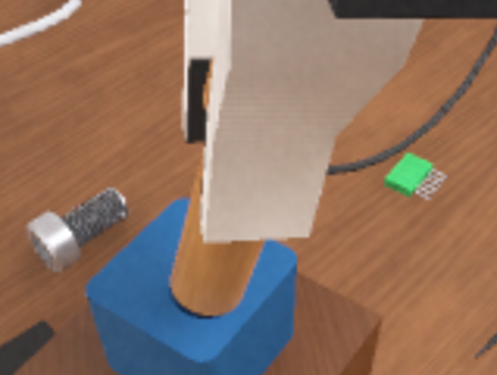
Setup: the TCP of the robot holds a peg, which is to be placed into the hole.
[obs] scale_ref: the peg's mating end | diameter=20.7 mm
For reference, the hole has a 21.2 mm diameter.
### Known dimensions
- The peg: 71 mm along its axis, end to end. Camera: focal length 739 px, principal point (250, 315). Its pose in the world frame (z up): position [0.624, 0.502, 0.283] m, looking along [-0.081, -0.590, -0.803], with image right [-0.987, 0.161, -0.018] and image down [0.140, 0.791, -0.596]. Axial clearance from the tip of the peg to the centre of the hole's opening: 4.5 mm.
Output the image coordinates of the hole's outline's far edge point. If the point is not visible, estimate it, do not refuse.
(204, 260)
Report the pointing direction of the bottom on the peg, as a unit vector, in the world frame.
[0.25, -0.07, -0.97]
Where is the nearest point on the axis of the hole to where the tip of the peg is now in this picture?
(205, 278)
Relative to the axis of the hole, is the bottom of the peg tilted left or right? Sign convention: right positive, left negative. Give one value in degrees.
-15
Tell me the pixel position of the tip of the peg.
(207, 284)
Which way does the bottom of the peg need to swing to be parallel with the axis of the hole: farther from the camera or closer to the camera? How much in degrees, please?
closer, 4°
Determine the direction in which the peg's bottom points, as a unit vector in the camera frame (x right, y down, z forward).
[-0.24, 0.55, 0.80]
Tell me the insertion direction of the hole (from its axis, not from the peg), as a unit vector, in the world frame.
[0.00, 0.00, -1.00]
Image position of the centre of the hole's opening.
(207, 288)
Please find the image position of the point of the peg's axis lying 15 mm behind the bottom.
(218, 250)
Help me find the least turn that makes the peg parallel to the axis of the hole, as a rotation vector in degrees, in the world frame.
[4, 14, 0]
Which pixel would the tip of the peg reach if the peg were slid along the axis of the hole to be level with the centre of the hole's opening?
(208, 294)
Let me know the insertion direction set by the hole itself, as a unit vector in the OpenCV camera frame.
[0.02, 0.60, 0.80]
